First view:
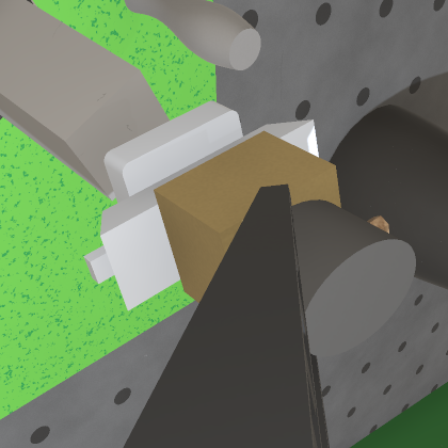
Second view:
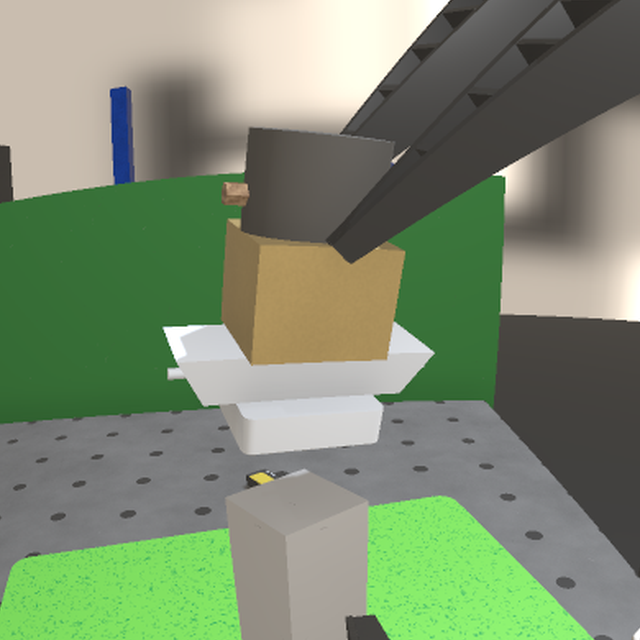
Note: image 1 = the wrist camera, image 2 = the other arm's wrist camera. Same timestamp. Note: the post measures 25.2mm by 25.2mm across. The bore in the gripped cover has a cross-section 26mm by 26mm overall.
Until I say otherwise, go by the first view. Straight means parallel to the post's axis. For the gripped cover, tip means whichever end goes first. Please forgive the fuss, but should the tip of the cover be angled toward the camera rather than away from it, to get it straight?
Yes
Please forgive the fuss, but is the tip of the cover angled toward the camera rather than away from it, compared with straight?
No
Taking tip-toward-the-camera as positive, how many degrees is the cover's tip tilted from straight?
-11 degrees
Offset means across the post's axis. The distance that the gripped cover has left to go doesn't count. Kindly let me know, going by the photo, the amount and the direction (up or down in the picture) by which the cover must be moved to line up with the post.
Up, 1.9 mm
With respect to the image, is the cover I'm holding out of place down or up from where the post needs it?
down
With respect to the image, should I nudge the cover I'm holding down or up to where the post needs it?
up
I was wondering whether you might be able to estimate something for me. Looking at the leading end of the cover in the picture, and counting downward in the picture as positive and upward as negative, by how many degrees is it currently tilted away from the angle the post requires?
+2°
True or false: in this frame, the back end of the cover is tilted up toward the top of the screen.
True
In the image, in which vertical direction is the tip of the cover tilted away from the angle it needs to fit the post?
Down
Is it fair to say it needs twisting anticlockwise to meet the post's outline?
Yes
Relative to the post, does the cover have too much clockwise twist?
Yes.
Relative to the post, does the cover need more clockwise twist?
No.
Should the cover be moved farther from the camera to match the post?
No
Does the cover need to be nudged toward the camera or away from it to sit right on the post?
Toward it
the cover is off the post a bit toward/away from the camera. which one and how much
away, 1.6 mm
